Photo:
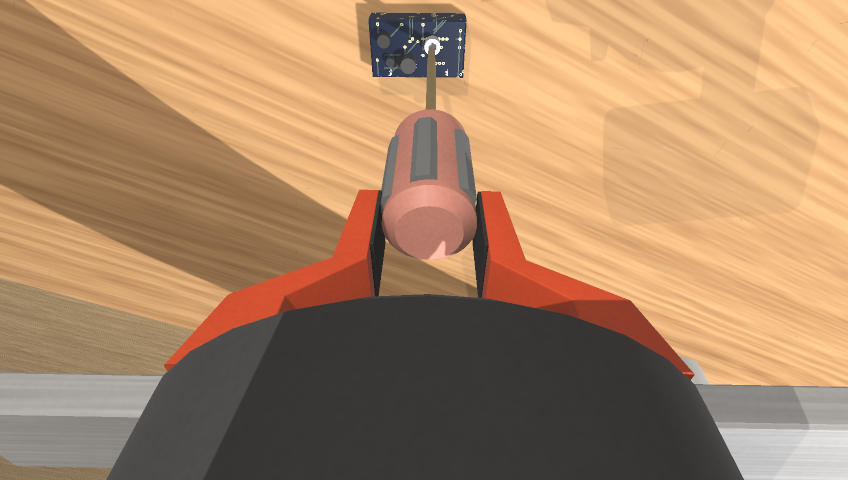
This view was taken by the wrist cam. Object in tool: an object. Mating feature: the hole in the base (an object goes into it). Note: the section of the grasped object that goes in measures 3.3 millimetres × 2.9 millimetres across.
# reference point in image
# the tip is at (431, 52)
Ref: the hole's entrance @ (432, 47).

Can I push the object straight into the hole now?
Yes. It's lined up and straight, so guide it straight in.
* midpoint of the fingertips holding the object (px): (429, 217)
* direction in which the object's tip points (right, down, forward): [0.02, -0.65, 0.76]
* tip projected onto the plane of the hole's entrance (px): (431, 47)
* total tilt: 0°
